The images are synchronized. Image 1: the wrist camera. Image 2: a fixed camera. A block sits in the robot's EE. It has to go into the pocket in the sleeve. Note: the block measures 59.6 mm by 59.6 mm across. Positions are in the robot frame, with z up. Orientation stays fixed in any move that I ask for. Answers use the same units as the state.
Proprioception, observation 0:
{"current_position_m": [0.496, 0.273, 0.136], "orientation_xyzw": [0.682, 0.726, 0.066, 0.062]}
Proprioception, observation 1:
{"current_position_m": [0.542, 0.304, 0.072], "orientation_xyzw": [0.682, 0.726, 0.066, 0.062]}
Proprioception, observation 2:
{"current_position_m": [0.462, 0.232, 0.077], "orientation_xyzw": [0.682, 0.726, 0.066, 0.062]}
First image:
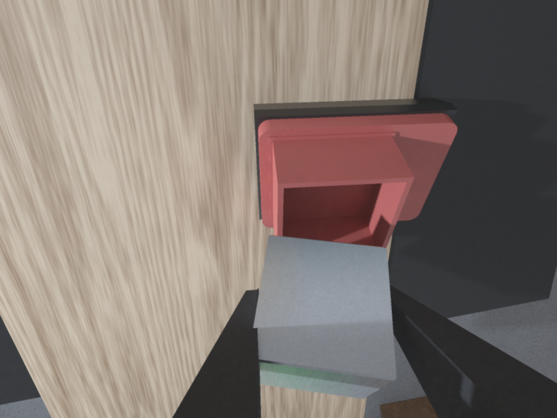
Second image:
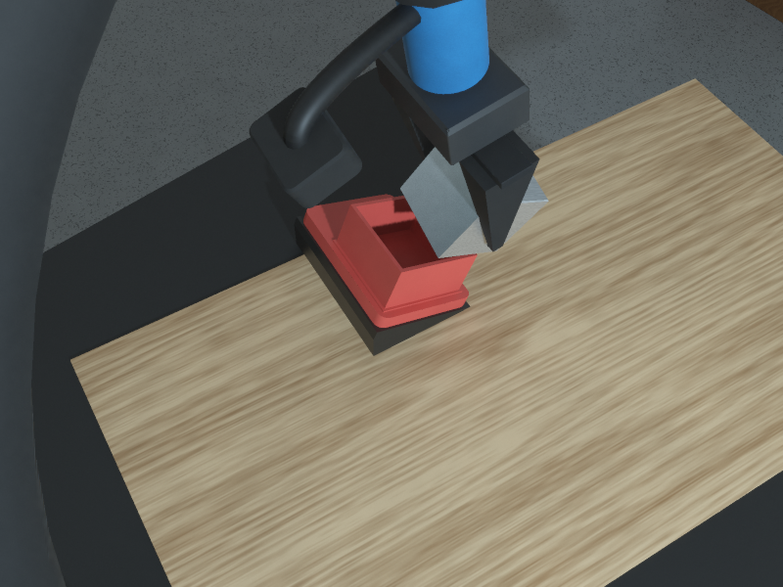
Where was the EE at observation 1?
[0.542, 0.304, 0.072]
